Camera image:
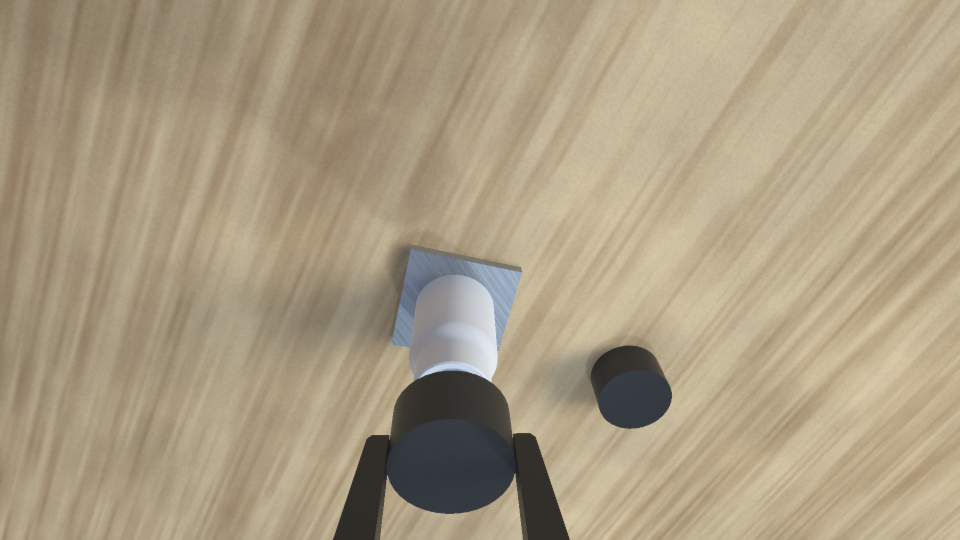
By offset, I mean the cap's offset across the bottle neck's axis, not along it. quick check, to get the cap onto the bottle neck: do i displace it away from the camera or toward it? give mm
away from the camera, 15.6 mm
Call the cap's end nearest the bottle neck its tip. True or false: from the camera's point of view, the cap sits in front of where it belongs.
True
